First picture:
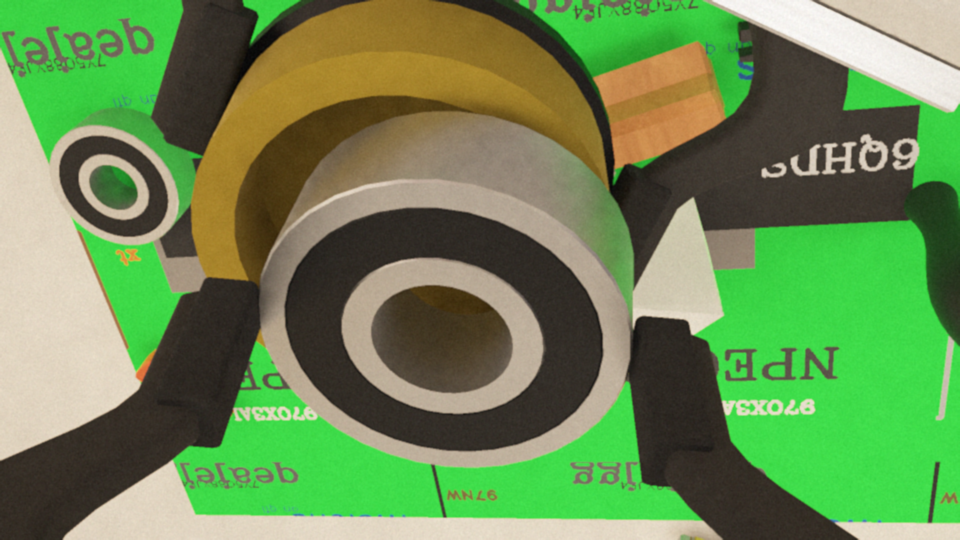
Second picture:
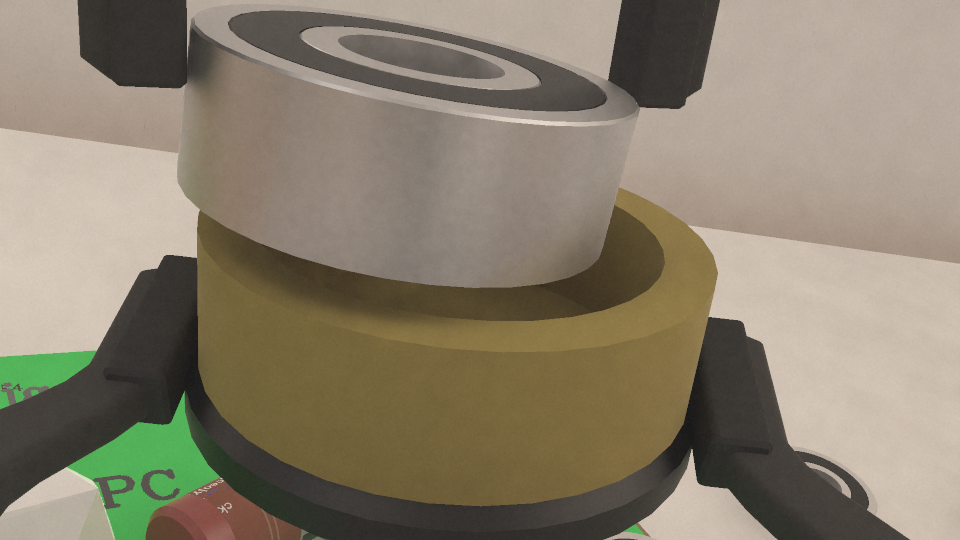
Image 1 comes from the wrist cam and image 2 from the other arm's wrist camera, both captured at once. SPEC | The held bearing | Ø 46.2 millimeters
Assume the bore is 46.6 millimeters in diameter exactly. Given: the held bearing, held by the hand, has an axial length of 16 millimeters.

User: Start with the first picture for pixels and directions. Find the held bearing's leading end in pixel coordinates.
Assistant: (460, 264)

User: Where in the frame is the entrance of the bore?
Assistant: (403, 247)

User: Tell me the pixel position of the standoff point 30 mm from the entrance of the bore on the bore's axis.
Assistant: (378, 402)

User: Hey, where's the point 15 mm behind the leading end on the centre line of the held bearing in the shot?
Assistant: (442, 337)

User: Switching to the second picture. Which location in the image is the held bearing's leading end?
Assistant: (396, 197)

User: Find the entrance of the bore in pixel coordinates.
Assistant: (461, 226)

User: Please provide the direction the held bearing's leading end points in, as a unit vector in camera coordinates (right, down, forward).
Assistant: [-0.20, 0.91, 0.36]

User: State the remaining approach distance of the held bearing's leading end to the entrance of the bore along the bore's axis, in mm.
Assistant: 3.8 mm

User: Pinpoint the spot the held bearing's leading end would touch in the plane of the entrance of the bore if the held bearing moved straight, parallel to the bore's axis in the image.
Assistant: (394, 229)

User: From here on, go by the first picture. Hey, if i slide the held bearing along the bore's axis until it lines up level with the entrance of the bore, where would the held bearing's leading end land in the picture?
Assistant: (461, 247)

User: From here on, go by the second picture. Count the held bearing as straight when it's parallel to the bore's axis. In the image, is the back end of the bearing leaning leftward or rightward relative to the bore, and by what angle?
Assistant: Rightward, 5°

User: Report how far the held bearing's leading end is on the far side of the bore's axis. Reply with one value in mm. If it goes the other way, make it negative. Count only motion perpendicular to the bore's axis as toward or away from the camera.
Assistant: -3.0

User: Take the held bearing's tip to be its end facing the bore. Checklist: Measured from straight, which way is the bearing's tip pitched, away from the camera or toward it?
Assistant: The tip is pitched 2° toward the camera.

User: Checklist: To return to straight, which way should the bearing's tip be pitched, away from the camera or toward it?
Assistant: The tip should be pitched 2° away from the camera.

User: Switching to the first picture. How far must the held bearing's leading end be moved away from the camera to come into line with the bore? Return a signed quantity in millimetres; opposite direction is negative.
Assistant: 1.1

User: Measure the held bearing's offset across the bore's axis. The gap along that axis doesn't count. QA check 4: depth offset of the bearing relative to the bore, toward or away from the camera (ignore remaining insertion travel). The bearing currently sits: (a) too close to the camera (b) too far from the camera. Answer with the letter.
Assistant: a
